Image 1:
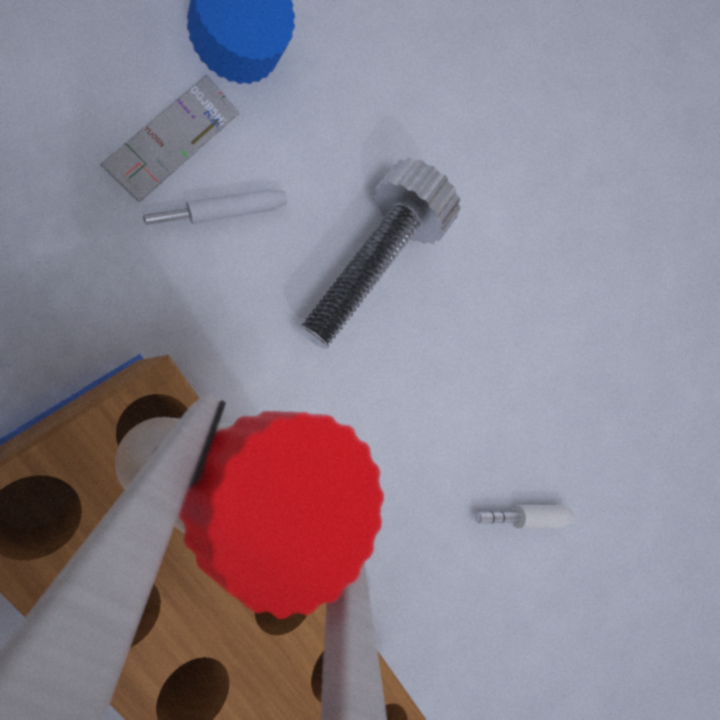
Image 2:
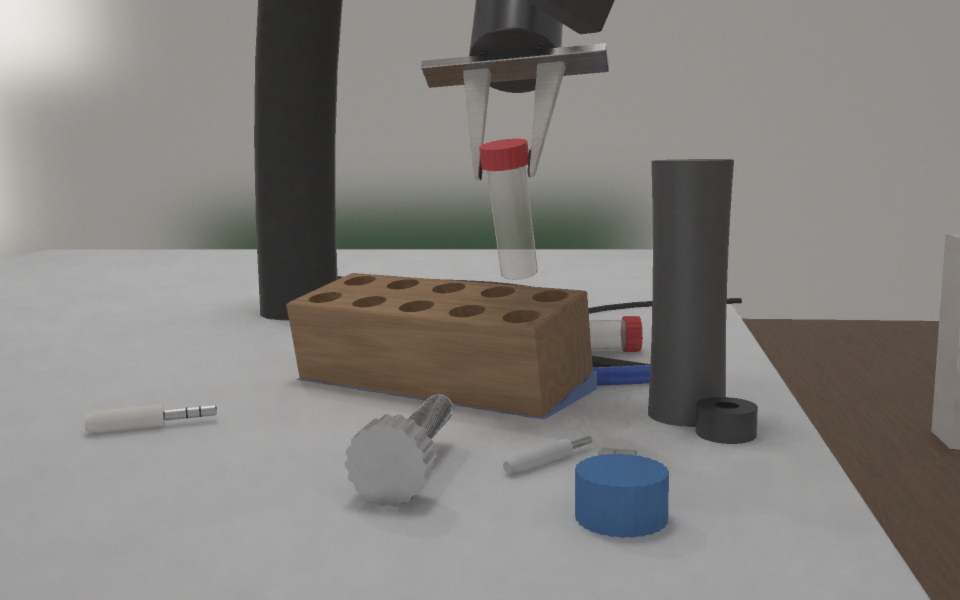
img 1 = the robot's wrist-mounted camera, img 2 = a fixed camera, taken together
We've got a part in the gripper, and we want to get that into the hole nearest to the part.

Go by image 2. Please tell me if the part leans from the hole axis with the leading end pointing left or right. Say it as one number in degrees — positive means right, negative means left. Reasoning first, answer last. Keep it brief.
Leading end at [519, 273]
50 mm back along its center line: [509, 191]
If it were straight, that would be at [511, 190]
The difference has a component of 2.6 px left
At about 1.76 px/mm, that's 2.6 / 1.76 = 1.5 mm
Its tail end leans asin(1.5 / 50) = 2° that way, so its leading end points right
Answer: 2
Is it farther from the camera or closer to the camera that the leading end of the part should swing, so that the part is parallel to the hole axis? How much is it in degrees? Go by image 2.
closer, 3 degrees
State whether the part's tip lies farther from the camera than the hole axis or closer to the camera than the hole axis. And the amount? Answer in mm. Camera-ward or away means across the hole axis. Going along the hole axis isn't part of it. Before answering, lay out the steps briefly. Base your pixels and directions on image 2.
Image 2: leading end at [519, 273], hole at [521, 316]
Image 1: leading end at [159, 458], hole at [156, 430]
Let g be the gap along the axis, d the offset away from image 2's camera, and s the offset to the right in image 2
s ≈ 1.3 mm
In image 2 it looks 25.0 mm out along the axis: 0.94 g + 0.33 d = 25.0
In image 1 it looks 6.2 mm across the axis (down is positive): 1.0 d + 0.03 s = 6.2
Solving: g = 24.4 mm, d = 6.2 mm
Answer: farther, 6.2 mm
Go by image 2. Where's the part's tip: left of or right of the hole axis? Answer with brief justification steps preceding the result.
Leading end at [519, 273], hole at [521, 316]
Gap along the axis ≈ 24.3 mm
Pushed straight in, it lands at [523, 312]
Its miss has a component of 2.2 px right
Scale that way ≈ 1.69 px/mm
Offset = 2.2 / 1.69 = 1.3 mm
Answer: right
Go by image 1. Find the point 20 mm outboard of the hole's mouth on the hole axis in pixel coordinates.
[171, 437]
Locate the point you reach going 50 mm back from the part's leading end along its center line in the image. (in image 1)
[231, 484]
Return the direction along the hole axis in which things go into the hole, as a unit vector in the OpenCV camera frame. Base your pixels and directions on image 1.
[-0.55, 0.03, 0.84]
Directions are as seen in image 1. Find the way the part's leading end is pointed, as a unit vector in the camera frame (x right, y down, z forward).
[-0.59, 0.07, 0.81]
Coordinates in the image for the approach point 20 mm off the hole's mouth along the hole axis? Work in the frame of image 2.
[518, 284]
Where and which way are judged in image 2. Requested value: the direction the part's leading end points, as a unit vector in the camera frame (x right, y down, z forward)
[0.13, 0.93, 0.35]
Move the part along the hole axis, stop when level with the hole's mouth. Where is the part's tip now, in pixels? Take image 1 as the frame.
[143, 448]
